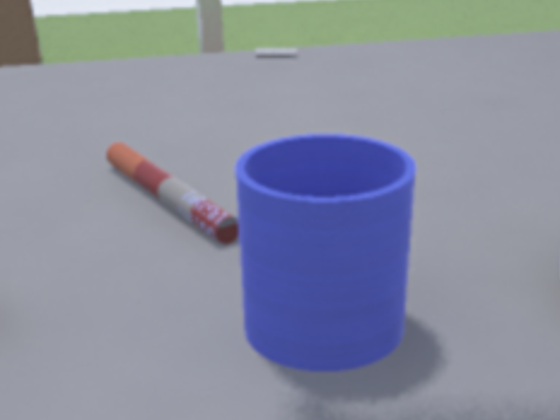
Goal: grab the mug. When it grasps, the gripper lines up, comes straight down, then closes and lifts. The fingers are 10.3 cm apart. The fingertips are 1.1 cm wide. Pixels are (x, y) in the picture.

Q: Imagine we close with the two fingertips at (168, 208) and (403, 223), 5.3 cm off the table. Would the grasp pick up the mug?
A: No
